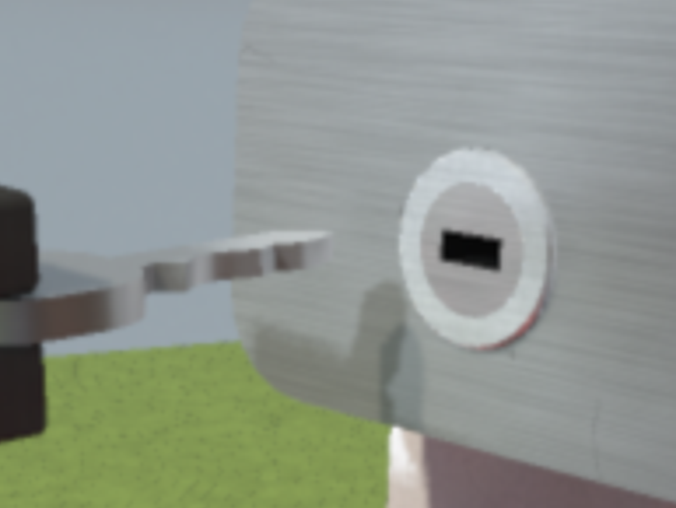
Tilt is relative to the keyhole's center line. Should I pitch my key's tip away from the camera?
Yes.
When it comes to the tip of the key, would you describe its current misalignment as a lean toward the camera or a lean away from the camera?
Toward
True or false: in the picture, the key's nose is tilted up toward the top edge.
True
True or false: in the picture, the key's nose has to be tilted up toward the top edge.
False
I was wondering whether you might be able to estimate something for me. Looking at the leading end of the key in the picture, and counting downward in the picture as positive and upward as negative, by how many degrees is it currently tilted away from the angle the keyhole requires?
-3°
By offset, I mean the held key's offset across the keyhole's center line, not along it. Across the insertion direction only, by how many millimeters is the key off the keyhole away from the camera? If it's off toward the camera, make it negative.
+10 mm
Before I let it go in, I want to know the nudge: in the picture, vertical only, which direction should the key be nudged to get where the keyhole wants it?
Down
